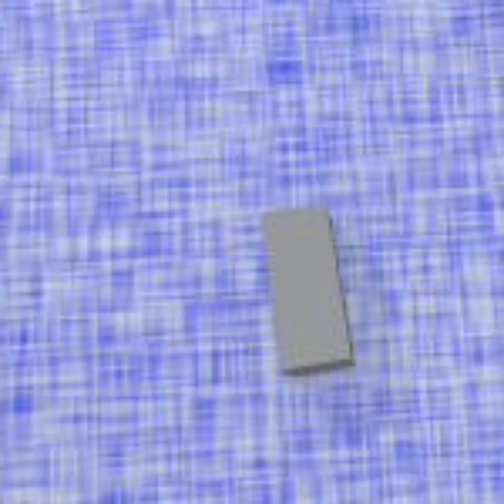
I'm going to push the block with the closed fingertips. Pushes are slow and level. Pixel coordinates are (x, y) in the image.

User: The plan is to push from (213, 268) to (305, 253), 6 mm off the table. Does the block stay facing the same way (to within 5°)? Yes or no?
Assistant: No
